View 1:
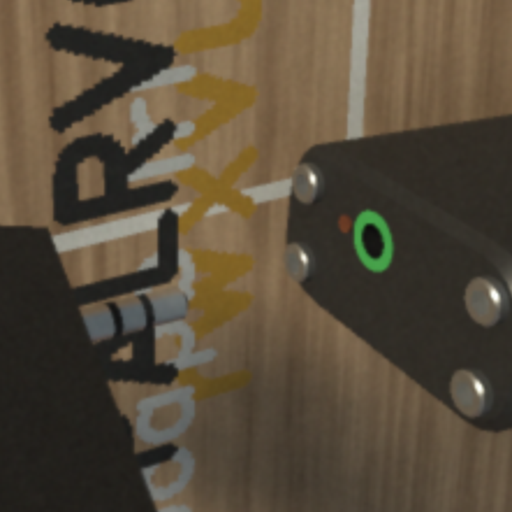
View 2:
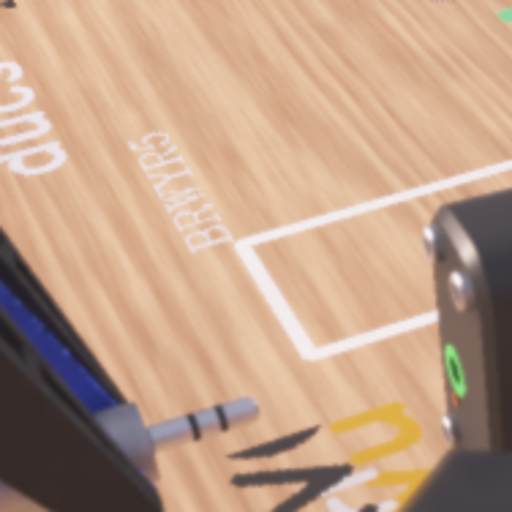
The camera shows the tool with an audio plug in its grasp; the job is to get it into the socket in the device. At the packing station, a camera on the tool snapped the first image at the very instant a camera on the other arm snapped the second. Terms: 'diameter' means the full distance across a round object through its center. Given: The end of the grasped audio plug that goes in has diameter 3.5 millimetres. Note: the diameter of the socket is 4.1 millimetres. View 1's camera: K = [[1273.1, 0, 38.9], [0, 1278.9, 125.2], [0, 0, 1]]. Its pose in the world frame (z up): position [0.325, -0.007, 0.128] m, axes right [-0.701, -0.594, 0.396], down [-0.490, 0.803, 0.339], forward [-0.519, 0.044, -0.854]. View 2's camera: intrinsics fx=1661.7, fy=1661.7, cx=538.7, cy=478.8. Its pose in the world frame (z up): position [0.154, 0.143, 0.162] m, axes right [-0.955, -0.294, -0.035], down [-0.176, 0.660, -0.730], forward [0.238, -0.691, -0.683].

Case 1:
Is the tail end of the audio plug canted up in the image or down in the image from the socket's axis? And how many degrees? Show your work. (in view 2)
Tip at [257, 407]
10 mm back along its center line: [179, 431]
If it were straight, that would be at [178, 429]
The difference has a component of 2.5 px down in the image
At about 8.18 px/mm, that's 2.5 / 8.18 = 0.3 mm
Its tail end leans asin(0.3 / 10) = 2° that way, so its tip points up in the image
Answer: down, 2 degrees
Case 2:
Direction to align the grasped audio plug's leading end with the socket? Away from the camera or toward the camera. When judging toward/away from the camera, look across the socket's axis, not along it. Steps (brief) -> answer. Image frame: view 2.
View 2: tip at [257, 407], socket at [455, 370]
View 1: tip at [183, 301], socket at [372, 241]
Let g be the gap along the axis, d the offset away from view 2's camera, and s the offset downward in view 2
s ≈ -2.2 mm
In view 2 it looks 24.9 mm out along the axis: 0.98 g + 0.22 d = 24.9
In view 1 it looks 2.4 mm across the axis (down is positive): -0.99 d + 0.15 s = 2.4
Solving: g = 26.0 mm, d = -2.8 mm
Answer: away
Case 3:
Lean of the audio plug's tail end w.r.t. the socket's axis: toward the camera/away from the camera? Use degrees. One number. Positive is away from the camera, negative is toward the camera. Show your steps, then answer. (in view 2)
If it were straight, the audio plug would be seen about 84° from end-on
It's seen about 82° from end-on
Its tail end leans 84 - 82 = 2° toward the camera, so its tip points away from the camera
Answer: -2
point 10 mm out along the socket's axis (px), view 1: [297, 255]
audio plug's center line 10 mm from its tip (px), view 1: [94, 323]
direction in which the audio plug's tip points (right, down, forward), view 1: [0.92, -0.17, 0.36]
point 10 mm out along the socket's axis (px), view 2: [381, 390]
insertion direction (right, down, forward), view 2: [0.93, -0.28, 0.25]
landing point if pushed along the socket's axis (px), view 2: [455, 352]
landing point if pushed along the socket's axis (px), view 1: [391, 259]
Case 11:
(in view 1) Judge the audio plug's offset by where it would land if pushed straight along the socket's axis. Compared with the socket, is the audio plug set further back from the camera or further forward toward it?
Further forward
